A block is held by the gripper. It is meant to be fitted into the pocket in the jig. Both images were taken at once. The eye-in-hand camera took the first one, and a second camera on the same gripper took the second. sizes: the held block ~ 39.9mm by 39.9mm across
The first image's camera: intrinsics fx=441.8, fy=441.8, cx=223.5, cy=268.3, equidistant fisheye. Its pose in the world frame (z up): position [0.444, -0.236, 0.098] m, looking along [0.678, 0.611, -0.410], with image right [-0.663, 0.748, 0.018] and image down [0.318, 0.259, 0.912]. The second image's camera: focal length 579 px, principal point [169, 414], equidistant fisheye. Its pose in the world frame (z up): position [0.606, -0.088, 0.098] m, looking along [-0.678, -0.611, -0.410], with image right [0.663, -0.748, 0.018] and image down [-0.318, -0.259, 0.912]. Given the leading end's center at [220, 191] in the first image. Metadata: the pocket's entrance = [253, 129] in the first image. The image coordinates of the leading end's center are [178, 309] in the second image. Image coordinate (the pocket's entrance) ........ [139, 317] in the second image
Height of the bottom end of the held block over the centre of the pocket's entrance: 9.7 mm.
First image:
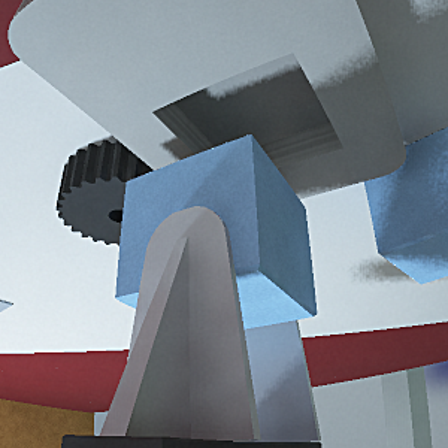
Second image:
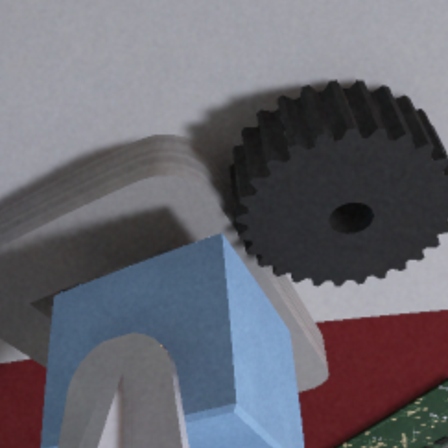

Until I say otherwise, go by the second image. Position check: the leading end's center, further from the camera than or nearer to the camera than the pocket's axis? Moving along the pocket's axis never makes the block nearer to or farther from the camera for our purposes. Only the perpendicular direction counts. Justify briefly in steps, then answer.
The second image: leading end at [178, 309], pocket at [139, 317]
The first image: leading end at [220, 191], pocket at [253, 129]
Let g be the gap along the axis, d the offset away from the second image's camera, and s the offset to the right in the second image
s ≈ 9.4 mm
In the second image it looks -1.8 mm out along the axis: 0.83 g + 0.56 d - 0.02 s = -1.8
In the first image it looks 18.0 mm out along the axis: 0.74 g - 0.67 d - 0.08 s = 18.0
Solving: g = 9.7 mm, d = -17.3 mm
Answer: nearer
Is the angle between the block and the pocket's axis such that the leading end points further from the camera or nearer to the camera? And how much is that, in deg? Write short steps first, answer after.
If it were straight, the block would be seen about 55° from end-on
It's seen about 55° from end-on
Its tail end leans 55 - 55 = 0°
Answer: 0°
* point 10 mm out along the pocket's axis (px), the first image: [256, 156]
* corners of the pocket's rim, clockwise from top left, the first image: [151, 112], [293, 52], [343, 148], [225, 185]
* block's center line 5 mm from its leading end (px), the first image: [220, 205]
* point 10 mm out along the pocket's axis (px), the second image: [139, 350]
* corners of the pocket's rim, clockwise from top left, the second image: [29, 303], [169, 247], [242, 331], [117, 368]
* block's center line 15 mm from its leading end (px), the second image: [180, 367]
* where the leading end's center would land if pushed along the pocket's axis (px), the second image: [177, 276]
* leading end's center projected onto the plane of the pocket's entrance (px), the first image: [220, 166]
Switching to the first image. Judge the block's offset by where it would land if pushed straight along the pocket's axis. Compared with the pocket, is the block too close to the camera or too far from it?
Too far
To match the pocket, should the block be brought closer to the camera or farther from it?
Closer
